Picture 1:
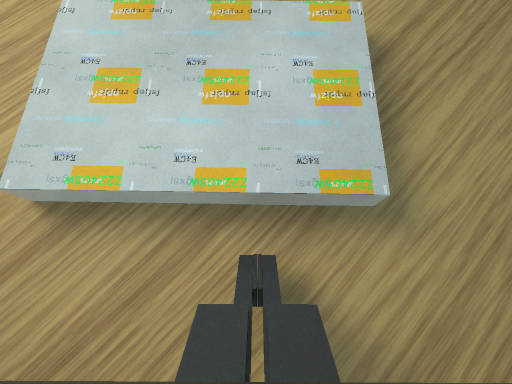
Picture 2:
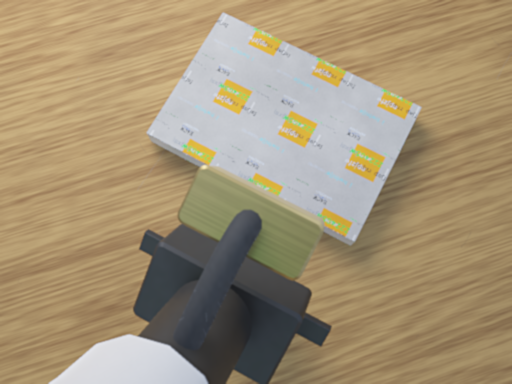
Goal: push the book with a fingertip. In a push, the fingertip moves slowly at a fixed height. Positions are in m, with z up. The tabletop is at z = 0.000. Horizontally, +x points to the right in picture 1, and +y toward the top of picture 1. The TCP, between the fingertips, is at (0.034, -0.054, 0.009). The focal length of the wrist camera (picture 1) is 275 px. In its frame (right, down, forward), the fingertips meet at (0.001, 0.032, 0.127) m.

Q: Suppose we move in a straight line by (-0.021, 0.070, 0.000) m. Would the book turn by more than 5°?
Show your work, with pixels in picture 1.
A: The push goes from (257, 262) to (218, 130).
In picture 1, it goes mostly up.
The center of mass is at (206, 95).
The push's line passes through the center of mass.
Pushing up, through the center of mass, slides it with almost no turn.
Answer: No

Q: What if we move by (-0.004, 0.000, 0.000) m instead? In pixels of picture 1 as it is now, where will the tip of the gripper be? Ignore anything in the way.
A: (249, 262)

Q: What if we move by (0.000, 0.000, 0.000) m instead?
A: (257, 262)
